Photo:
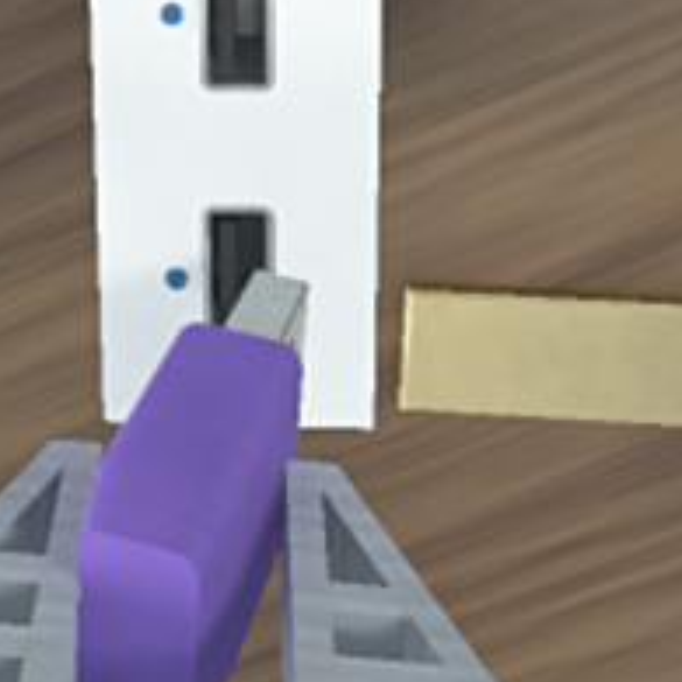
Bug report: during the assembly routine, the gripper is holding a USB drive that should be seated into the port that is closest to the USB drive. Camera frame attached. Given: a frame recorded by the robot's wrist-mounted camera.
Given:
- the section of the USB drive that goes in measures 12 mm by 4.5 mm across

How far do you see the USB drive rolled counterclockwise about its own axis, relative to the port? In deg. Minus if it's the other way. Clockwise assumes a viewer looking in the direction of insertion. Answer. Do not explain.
-4
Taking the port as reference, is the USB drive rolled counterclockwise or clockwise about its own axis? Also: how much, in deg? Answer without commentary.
clockwise, 4°
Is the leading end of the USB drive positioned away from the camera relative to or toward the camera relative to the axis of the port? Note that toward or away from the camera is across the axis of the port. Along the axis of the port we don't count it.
away
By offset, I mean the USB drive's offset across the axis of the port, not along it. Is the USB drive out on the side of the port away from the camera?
Yes
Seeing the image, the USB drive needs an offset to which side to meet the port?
The left
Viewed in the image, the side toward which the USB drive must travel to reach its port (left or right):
Left
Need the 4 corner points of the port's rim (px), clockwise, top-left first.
[208, 211], [268, 212], [268, 344], [210, 343]
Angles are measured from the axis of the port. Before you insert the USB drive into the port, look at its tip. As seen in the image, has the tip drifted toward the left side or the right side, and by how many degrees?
The right side, 15 degrees
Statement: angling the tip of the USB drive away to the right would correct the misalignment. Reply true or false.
false
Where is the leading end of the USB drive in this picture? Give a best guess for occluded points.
[278, 339]
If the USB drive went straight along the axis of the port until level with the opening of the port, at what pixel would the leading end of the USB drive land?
[277, 294]
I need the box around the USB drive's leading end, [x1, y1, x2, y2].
[247, 268, 310, 409]
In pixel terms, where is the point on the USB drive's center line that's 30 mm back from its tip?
[157, 587]
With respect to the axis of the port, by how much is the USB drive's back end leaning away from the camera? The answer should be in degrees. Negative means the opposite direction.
1
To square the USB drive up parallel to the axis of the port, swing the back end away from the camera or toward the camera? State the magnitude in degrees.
toward, 1°
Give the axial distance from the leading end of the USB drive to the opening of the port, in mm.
7.0 mm
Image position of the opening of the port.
[238, 278]
